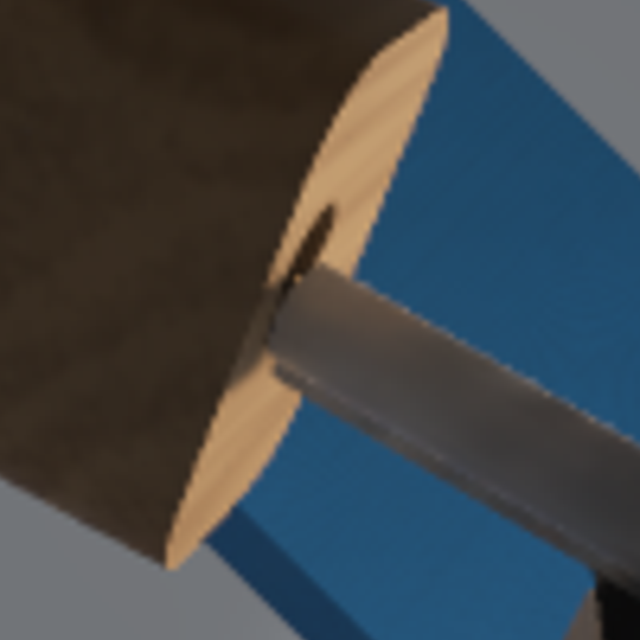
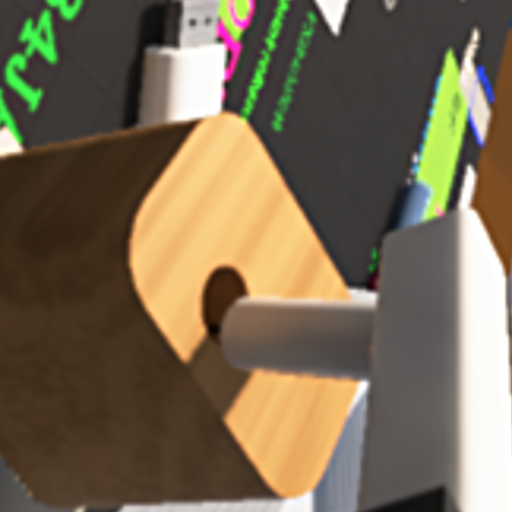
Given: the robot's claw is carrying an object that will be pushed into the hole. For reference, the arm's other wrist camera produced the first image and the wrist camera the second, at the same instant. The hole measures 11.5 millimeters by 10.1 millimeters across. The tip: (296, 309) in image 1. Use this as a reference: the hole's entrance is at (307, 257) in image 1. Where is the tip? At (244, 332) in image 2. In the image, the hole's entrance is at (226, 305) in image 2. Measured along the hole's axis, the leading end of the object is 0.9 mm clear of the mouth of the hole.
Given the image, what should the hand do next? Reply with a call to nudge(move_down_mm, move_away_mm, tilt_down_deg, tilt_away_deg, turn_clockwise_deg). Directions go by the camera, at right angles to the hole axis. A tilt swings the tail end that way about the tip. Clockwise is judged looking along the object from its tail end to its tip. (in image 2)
nudge(-3.6, -2.3, -6, 9, -3)
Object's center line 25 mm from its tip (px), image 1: (557, 462)
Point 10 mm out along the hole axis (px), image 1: (417, 312)
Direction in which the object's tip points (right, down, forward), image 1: [-0.82, -0.48, 0.33]
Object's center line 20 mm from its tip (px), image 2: (360, 339)
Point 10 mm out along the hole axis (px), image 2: (290, 297)
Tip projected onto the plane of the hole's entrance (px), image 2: (238, 333)
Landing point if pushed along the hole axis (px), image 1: (286, 304)
